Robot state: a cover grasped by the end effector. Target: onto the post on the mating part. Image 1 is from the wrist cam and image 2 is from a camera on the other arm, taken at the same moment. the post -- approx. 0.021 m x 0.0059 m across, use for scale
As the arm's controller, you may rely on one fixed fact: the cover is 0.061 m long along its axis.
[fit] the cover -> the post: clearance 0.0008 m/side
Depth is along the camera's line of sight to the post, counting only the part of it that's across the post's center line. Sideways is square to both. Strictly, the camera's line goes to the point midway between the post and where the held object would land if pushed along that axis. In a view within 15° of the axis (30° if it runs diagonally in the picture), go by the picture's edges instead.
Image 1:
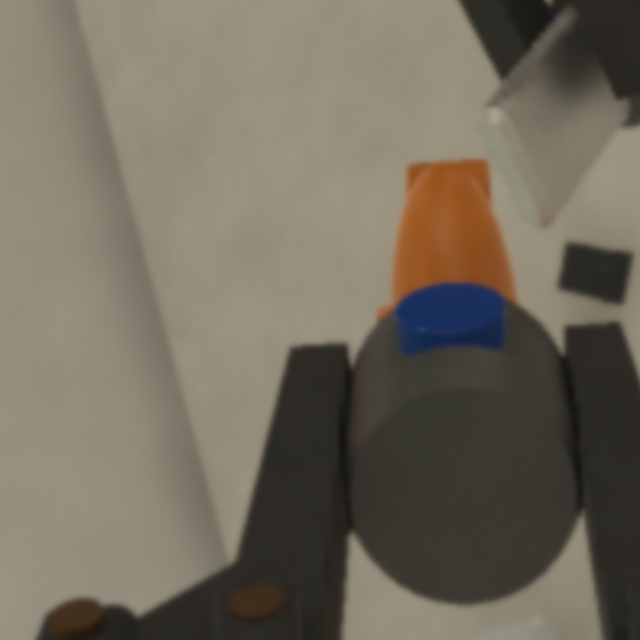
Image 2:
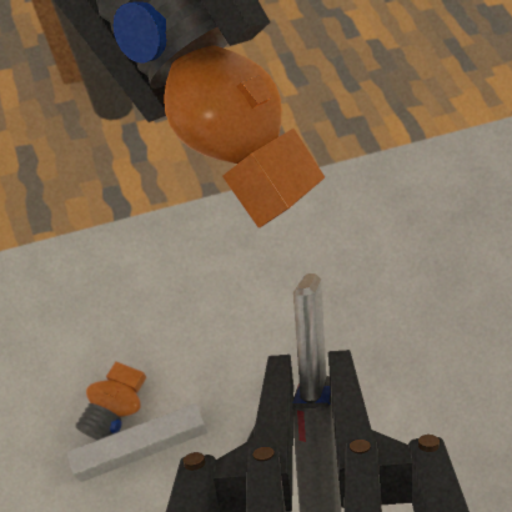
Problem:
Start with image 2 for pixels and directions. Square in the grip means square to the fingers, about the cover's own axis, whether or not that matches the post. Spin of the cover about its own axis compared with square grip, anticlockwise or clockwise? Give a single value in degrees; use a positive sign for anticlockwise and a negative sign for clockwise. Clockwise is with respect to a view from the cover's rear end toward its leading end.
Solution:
0

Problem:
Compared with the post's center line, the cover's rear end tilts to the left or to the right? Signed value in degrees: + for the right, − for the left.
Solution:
-31

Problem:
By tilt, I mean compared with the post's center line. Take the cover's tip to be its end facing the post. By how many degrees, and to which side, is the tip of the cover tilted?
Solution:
31° to the right

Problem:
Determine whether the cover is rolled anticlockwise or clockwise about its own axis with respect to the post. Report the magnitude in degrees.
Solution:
Clockwise, 19 degrees

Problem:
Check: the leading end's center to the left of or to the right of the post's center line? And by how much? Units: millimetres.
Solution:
Left, 2 mm

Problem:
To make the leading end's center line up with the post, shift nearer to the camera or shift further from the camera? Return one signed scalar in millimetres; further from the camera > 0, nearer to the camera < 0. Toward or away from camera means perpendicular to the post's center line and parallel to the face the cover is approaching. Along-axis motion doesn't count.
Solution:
1

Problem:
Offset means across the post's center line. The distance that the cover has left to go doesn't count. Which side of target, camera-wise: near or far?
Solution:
Near.

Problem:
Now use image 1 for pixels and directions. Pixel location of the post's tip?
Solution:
(511, 174)

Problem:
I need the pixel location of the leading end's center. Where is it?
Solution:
(454, 250)

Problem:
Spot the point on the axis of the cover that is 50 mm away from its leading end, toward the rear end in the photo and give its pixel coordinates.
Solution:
(462, 446)

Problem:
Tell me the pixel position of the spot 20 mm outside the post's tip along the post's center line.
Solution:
(449, 256)

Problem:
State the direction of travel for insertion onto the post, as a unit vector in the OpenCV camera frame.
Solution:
[0.42, -0.64, 0.64]

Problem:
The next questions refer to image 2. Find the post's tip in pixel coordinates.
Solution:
(307, 280)

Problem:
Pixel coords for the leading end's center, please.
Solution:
(293, 202)

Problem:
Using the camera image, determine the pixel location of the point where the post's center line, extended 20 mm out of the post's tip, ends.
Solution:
(302, 205)

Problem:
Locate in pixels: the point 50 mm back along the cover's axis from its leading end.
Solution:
(170, 18)

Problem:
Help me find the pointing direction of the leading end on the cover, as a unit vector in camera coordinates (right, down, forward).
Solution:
[0.55, 0.77, 0.31]

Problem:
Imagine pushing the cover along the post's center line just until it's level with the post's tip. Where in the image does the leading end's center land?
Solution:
(298, 281)

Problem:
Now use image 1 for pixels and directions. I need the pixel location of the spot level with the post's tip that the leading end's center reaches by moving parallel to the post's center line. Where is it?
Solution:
(519, 164)

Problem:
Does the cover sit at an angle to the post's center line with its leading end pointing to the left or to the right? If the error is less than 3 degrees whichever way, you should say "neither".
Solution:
Left

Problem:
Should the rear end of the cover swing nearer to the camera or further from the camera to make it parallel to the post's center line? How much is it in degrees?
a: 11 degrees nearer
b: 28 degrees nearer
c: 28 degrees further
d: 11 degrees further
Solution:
c
